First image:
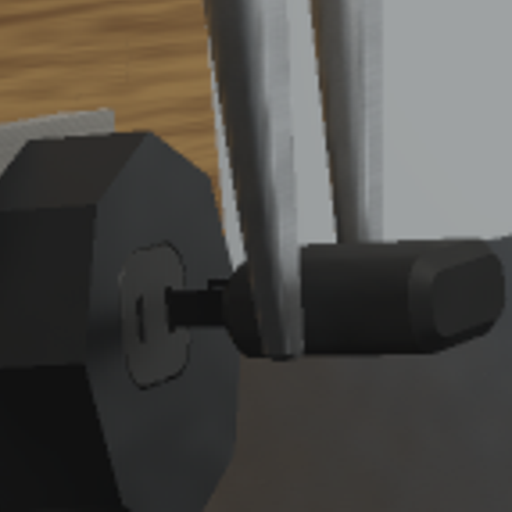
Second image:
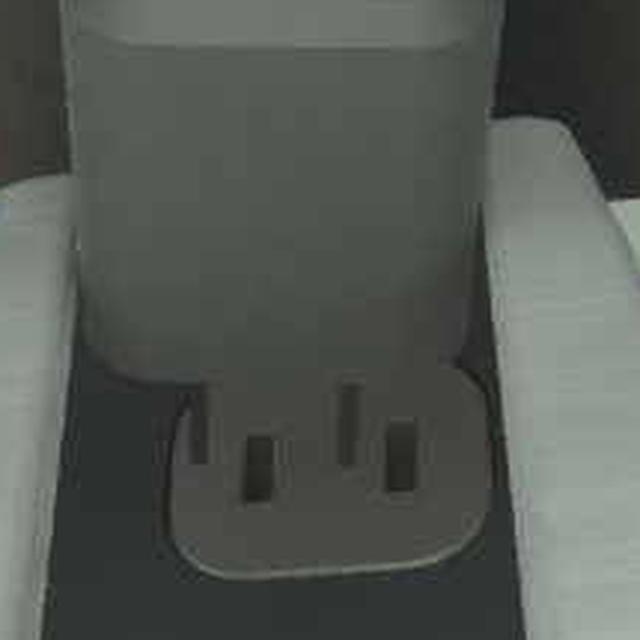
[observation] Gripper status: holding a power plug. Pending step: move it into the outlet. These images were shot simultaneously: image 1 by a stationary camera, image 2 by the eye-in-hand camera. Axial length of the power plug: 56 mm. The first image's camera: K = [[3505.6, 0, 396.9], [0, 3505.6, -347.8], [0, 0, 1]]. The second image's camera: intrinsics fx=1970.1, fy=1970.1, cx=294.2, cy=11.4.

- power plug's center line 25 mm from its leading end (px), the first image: (312, 299)
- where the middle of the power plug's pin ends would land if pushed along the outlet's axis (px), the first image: (164, 304)
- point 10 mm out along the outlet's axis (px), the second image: (310, 388)
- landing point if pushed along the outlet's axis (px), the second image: (282, 474)
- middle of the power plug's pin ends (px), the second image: (272, 439)
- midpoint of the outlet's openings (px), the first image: (155, 314)

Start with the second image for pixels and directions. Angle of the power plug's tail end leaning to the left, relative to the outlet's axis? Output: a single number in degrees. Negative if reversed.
-10.4

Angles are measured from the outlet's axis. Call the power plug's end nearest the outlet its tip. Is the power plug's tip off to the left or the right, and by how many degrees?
The left, 10.4°
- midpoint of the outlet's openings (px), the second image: (328, 459)
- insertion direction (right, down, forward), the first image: [-0.94, 0.12, 0.32]
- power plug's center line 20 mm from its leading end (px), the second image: (275, 285)
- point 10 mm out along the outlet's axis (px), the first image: (208, 311)
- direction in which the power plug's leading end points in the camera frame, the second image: [-0.02, 0.76, 0.65]
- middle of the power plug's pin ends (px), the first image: (190, 303)

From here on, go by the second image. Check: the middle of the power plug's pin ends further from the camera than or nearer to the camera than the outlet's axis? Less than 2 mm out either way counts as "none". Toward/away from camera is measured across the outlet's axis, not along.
none

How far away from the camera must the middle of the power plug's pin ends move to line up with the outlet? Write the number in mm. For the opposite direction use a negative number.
0.2
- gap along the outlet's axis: 5.0 mm

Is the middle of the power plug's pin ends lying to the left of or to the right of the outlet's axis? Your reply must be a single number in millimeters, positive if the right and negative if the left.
-4.3
